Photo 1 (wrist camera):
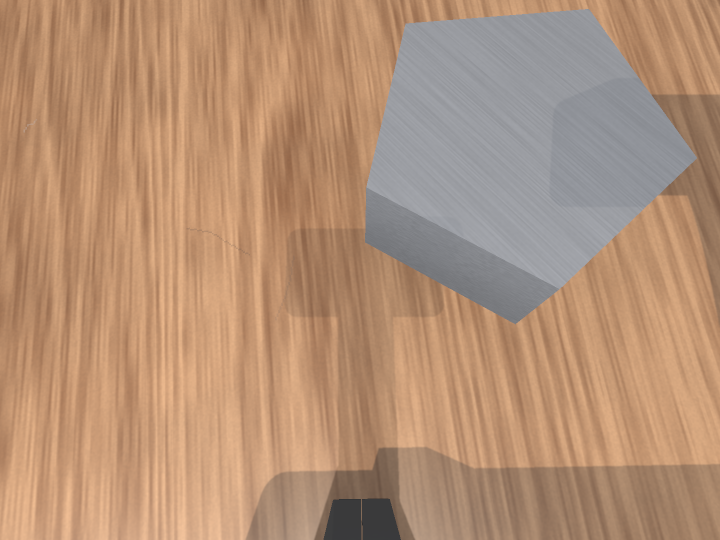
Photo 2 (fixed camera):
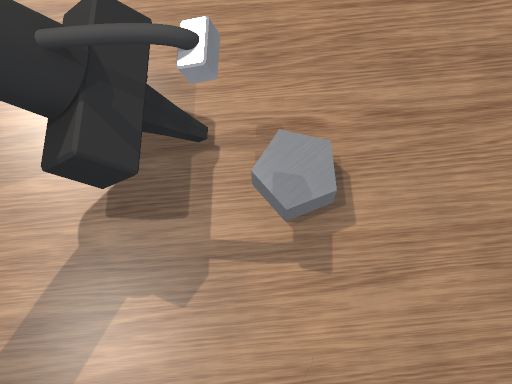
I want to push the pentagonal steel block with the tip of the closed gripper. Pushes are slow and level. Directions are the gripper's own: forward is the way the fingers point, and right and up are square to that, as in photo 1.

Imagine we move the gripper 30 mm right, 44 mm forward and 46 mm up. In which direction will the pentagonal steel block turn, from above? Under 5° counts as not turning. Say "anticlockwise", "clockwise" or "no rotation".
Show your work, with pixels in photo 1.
The push goes from (361, 514) to (473, 236).
In photo 1, it goes mostly up.
The center of mass is at (504, 162). Projected to the push's height, it's at (502, 166).
The push's line passes through the center of mass.
Pushing up, through the center of mass, slides it with almost no turn.
Answer: no rotation
